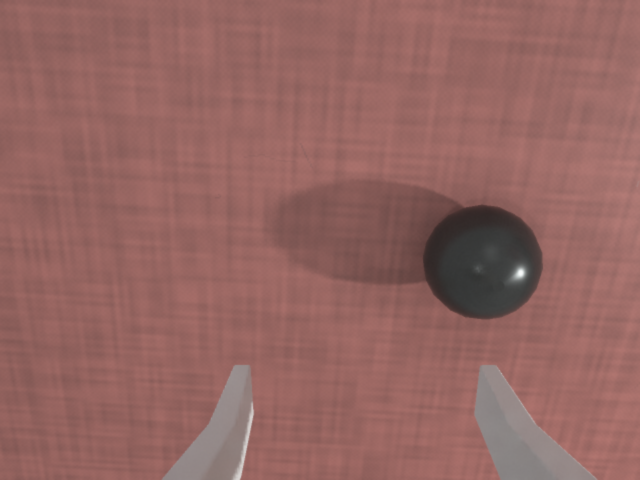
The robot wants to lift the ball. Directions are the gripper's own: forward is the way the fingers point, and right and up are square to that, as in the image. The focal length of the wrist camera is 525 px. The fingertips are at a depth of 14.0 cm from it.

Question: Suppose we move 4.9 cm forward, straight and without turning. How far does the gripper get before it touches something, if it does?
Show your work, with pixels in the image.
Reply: Path of the gripper's tip: [364, 390] to [354, 305]
Height above the table: 11.2 cm to 6.3 cm
Nothing is in the way.
Answer: All the way

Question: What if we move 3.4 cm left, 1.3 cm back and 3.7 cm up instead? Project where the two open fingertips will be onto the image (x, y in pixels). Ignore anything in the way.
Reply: [80, 285] and [352, 285]

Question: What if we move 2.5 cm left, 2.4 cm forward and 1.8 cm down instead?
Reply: [187, 391] and [373, 391]

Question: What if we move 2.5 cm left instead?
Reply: [158, 390] and [381, 391]

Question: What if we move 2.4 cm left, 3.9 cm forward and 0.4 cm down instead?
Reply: [196, 329] and [372, 329]

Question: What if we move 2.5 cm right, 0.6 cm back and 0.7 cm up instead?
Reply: [346, 383] and [586, 383]

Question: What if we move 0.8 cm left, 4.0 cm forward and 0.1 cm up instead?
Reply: [243, 314] and [421, 314]

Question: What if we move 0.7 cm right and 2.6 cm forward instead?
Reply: [284, 339] and [476, 339]
